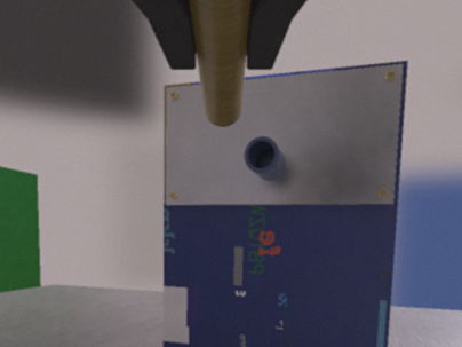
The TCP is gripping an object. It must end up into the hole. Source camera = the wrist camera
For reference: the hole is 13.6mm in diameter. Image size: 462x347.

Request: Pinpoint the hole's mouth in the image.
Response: (261, 154)

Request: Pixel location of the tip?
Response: (222, 108)

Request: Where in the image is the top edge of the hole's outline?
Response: (261, 140)

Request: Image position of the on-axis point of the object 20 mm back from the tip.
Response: (222, 76)

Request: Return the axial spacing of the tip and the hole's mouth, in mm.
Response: 63

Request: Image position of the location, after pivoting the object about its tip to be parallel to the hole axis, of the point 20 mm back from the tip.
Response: (202, 84)

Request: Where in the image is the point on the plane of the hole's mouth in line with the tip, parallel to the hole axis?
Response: (260, 150)

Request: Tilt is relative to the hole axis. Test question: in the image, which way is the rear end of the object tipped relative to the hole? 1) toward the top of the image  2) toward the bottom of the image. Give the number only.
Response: 1

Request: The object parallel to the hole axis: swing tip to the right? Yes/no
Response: Yes

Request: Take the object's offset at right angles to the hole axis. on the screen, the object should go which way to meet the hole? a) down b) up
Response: a

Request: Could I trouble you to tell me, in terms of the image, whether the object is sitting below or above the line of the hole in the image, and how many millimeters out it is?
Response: Above, 2 mm
